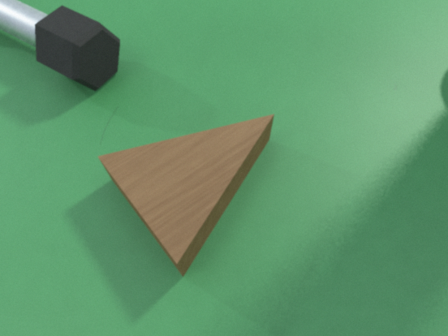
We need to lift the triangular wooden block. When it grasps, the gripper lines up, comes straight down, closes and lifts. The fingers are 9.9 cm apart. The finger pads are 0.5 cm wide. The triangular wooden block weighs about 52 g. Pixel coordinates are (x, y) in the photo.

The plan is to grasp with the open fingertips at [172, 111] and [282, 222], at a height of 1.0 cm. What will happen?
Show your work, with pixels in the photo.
Way in: clear.
The fingers overlap it by 1.5 cm from their tips.
Width at the pads: 3.1 cm
Once gripped, the pads press on it about 20° from head-on.
Weight: about 52 g
Center of mass: [188, 183], 2.4 cm horizontally from the middle of where it's gripped
The pads can hold that.
Answer: It's held firmly, and lifts cleanly.
